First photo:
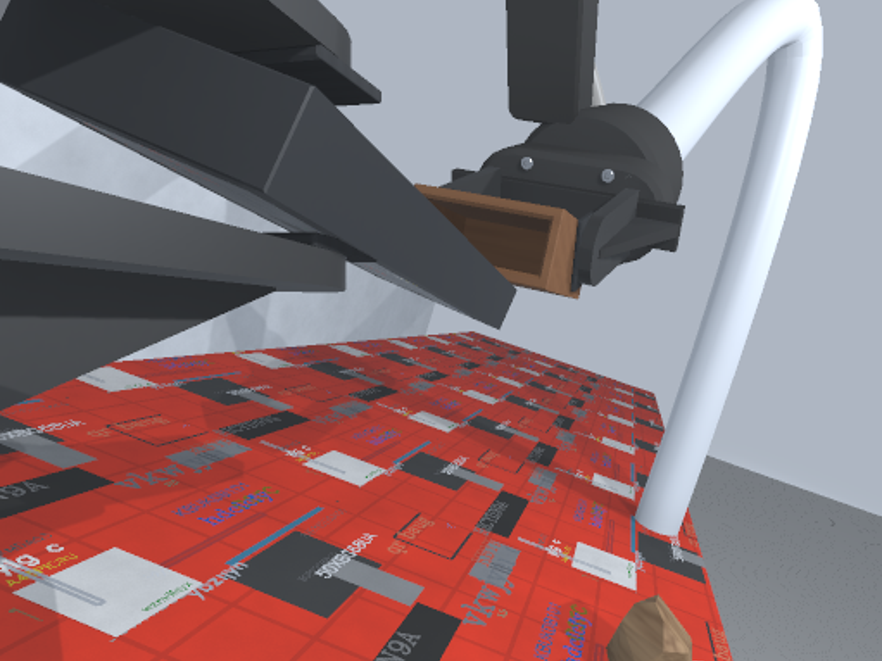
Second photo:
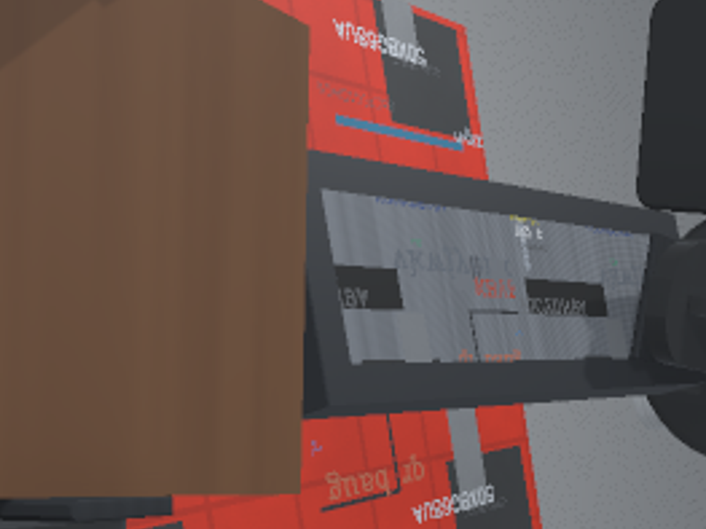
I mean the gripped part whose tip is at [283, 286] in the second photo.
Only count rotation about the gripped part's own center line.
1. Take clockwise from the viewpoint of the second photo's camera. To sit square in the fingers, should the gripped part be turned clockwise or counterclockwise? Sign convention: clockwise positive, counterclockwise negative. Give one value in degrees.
21
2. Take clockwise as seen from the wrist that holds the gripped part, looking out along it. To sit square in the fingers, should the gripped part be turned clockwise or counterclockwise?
Counterclockwise
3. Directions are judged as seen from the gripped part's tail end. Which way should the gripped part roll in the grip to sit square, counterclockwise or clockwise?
Counterclockwise
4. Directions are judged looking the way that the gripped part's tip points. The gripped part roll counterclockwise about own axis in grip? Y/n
No
